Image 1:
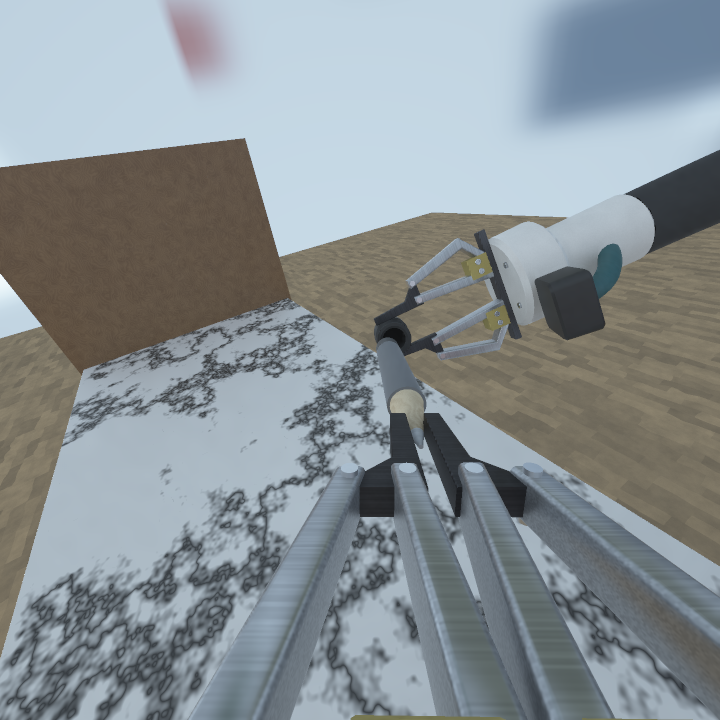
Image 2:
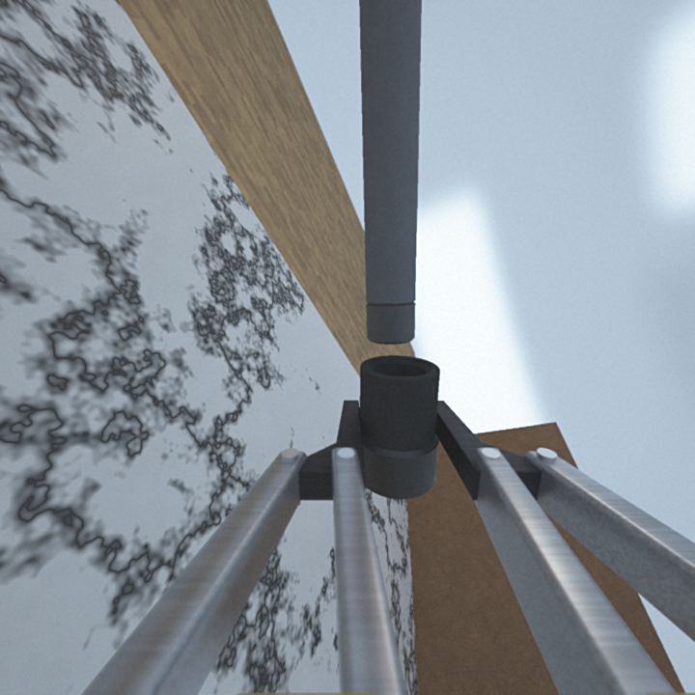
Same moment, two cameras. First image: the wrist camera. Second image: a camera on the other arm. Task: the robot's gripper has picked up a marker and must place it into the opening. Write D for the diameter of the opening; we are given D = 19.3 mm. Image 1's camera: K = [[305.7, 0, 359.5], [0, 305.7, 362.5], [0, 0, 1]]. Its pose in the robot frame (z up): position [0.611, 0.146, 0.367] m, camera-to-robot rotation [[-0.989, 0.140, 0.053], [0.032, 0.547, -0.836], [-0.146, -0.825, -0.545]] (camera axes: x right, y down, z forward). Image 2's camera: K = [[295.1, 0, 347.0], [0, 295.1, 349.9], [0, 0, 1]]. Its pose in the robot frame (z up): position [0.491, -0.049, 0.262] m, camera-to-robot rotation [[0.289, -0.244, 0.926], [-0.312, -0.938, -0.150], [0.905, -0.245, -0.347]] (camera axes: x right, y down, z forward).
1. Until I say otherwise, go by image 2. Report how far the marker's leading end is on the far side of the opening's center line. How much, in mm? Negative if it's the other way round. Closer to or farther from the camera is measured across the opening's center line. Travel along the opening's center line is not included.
7.6
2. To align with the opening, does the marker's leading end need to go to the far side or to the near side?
near side
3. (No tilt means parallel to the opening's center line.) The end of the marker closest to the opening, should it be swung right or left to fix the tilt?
It should be swung left.
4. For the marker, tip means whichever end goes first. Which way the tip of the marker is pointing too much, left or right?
It points too much to the right.
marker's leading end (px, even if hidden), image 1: (387, 348)
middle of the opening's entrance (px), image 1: (394, 339)
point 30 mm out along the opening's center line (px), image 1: (398, 346)
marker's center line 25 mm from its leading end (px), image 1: (390, 356)
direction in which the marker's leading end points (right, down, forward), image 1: [0.00, -0.28, 0.96]
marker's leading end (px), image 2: (390, 339)
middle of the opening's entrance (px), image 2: (399, 365)
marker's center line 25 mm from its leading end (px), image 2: (390, 272)
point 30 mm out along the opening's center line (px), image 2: (403, 281)
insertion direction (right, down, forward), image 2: [0.00, 0.97, 0.25]
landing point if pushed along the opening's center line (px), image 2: (389, 359)
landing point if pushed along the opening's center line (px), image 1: (386, 346)
